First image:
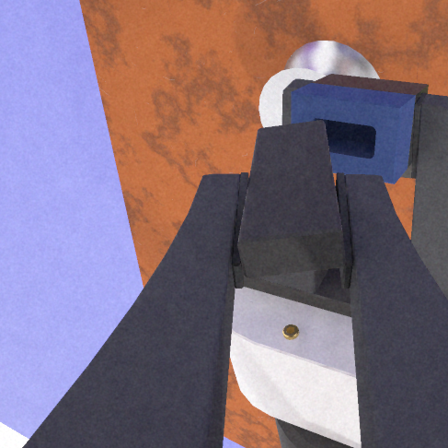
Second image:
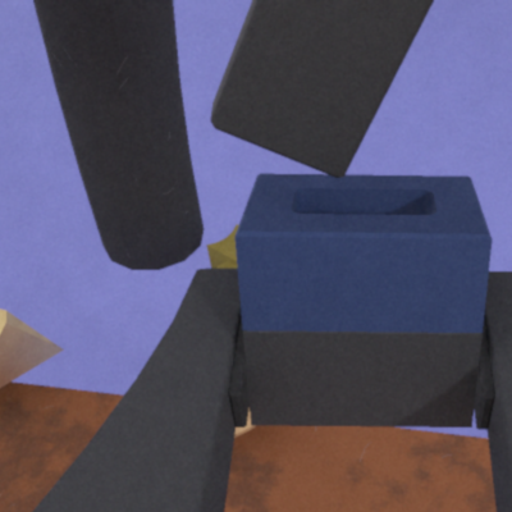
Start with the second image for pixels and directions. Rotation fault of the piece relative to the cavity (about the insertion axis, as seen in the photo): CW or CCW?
CCW
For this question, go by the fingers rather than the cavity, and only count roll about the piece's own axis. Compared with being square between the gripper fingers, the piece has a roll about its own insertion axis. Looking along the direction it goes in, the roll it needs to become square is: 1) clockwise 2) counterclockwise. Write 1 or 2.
1
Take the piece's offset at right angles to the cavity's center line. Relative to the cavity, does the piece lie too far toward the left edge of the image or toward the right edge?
It lies too far toward the left edge.
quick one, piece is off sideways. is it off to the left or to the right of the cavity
to the left
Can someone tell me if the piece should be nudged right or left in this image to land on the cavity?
It should be nudged right.
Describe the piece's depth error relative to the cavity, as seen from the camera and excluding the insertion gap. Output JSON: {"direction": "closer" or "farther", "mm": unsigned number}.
{"direction": "farther", "mm": 1.0}
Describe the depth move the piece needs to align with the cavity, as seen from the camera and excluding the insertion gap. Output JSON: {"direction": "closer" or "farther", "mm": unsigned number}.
{"direction": "closer", "mm": 1.0}
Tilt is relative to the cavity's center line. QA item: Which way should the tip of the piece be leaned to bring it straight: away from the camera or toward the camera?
The tip should be leaned 4° toward the camera.
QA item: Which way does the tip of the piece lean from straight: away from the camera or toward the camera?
The tip leans 4° away from the camera.
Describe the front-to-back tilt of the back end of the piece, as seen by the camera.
Leaning toward the camera
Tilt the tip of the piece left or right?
Right
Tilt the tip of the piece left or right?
Right
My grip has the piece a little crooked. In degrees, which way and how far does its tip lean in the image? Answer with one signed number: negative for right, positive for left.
26°
